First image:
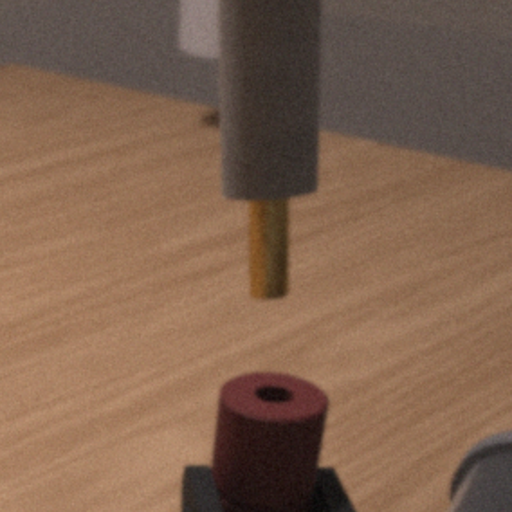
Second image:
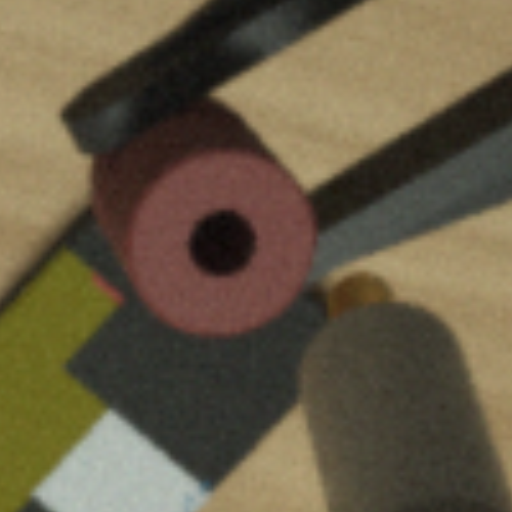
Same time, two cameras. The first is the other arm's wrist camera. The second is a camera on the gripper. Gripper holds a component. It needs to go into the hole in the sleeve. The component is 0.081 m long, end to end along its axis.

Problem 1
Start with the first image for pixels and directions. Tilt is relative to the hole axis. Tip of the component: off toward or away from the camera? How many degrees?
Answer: Toward, 7°
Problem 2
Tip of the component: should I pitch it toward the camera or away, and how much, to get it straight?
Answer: Away, 7°
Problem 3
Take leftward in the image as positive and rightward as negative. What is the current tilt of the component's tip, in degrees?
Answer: -7°
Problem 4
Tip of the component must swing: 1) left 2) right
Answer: 1
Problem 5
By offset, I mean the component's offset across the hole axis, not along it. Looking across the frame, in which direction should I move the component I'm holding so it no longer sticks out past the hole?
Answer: To the right.
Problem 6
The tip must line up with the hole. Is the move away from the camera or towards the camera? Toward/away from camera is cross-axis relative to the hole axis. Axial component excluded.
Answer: away
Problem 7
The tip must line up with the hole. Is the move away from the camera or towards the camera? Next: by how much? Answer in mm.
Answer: 6.6 mm away
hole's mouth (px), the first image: [274, 394]
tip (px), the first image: [269, 295]
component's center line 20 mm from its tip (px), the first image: [269, 129]
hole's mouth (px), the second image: [222, 243]
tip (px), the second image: [359, 301]
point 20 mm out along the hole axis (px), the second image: [270, 311]
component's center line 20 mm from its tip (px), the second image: [396, 424]
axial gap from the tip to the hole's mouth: 17.0 mm
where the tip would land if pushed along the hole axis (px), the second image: [313, 245]
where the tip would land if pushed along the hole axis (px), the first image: [253, 414]
